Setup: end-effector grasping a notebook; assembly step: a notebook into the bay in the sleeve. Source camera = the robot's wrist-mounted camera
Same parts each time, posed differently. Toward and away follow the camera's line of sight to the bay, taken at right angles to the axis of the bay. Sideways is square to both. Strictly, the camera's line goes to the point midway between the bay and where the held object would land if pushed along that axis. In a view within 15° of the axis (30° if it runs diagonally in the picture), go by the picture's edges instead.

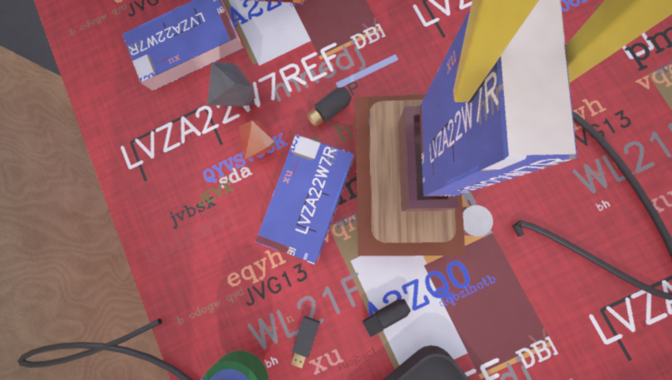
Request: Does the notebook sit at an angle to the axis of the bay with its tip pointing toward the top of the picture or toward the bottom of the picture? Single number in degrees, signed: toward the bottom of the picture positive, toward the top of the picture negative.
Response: 0
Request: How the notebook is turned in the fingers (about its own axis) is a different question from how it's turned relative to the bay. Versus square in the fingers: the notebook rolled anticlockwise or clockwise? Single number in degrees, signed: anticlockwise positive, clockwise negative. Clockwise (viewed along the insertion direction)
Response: 0
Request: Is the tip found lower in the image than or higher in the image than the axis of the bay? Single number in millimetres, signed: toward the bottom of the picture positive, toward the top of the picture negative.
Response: 0.0
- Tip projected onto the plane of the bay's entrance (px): x=431, y=156

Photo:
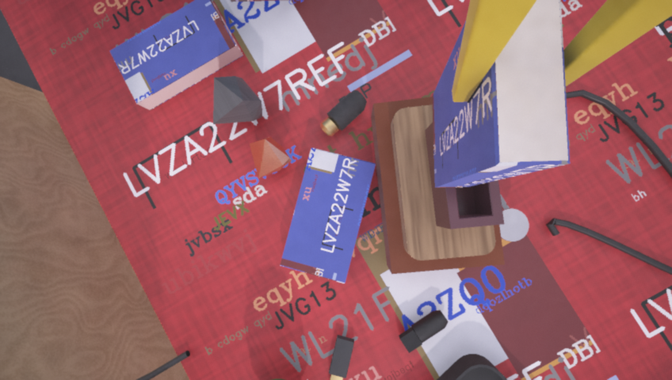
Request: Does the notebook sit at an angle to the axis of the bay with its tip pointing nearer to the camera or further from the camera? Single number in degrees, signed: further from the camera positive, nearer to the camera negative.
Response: 5
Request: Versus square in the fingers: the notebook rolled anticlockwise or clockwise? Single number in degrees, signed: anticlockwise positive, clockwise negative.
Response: 0
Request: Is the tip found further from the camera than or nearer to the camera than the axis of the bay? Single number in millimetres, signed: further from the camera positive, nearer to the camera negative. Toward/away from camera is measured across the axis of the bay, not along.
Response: -3.9
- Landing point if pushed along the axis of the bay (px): x=448, y=141

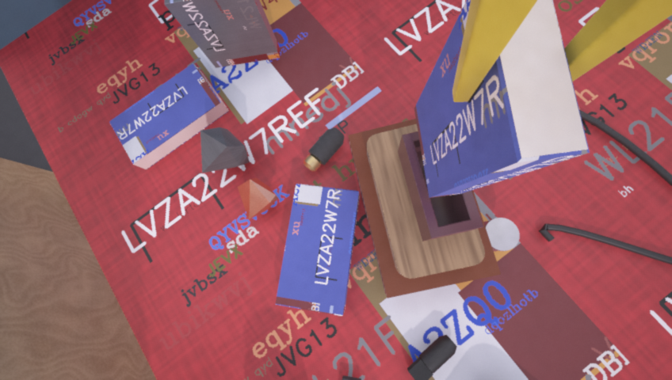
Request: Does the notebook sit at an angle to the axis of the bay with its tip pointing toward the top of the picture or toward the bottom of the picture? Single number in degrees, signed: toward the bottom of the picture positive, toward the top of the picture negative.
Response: -6
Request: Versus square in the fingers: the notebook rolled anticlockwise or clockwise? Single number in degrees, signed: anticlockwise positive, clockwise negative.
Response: 7
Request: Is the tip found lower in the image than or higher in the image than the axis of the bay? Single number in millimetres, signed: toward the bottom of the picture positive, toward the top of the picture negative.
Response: -17.9
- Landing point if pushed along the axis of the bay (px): x=433, y=155

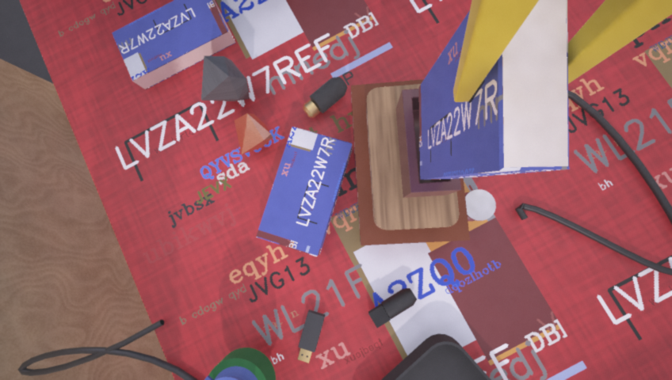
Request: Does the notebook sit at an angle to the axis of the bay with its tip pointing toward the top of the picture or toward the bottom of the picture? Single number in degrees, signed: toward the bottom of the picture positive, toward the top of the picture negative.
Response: -7
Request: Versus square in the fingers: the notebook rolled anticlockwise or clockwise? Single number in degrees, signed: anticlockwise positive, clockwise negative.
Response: 0
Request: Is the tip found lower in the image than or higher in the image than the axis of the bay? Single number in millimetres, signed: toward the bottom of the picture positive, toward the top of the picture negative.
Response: 0.0
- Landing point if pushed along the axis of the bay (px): x=430, y=138

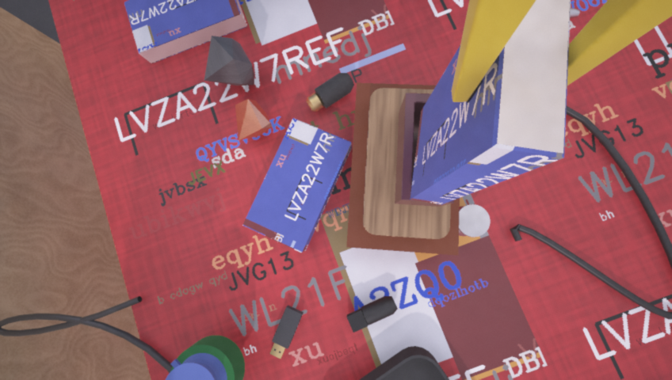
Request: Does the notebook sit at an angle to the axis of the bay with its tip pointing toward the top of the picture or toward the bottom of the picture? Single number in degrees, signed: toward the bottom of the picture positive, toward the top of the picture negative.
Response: 3
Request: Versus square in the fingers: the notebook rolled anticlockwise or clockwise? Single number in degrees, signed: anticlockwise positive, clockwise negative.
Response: -10
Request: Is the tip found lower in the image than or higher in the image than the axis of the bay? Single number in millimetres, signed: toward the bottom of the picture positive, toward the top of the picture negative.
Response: 8.9
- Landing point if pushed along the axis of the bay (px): x=429, y=158

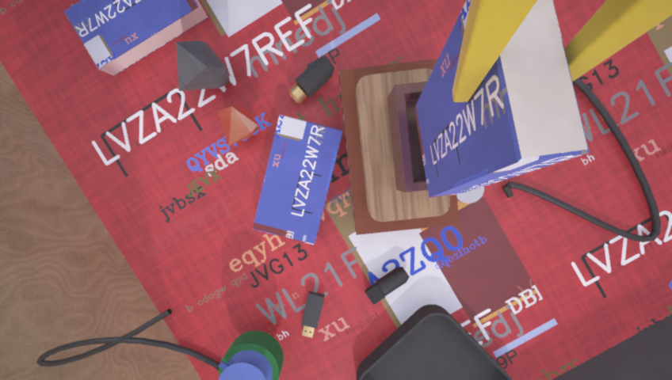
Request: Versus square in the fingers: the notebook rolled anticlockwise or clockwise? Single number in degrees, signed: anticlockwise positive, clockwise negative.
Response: 7
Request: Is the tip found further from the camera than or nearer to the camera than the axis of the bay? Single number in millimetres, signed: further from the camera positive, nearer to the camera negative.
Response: 1.5
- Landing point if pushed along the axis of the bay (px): x=431, y=151

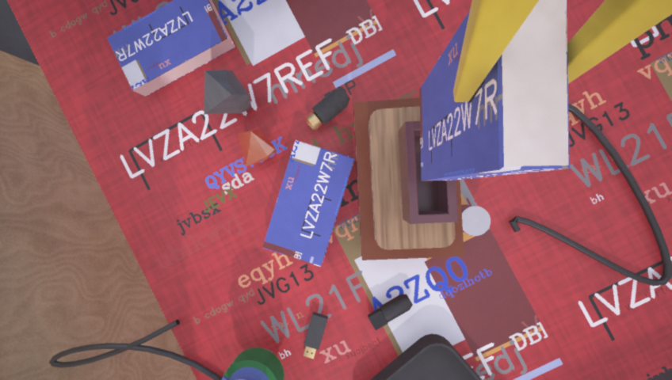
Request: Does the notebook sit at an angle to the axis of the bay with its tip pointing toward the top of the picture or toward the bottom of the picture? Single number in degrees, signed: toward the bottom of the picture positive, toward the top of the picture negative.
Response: 0
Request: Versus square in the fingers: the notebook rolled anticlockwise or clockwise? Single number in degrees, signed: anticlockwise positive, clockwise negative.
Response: 0
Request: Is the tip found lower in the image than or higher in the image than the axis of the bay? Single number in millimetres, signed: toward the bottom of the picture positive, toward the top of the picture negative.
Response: -24.9
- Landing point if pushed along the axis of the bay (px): x=428, y=139

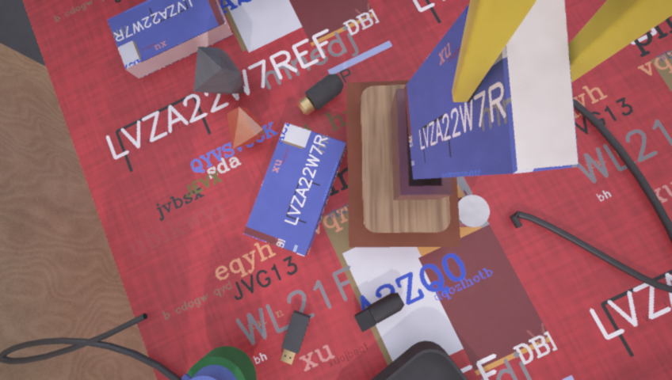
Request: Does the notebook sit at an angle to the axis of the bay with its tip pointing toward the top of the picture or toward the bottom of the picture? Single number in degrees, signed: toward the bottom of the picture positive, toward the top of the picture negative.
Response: -8
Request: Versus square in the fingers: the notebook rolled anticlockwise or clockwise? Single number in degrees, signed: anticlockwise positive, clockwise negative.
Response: 5
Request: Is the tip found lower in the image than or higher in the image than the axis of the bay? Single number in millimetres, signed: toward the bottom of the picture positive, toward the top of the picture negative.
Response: -4.4
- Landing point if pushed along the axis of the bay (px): x=421, y=134
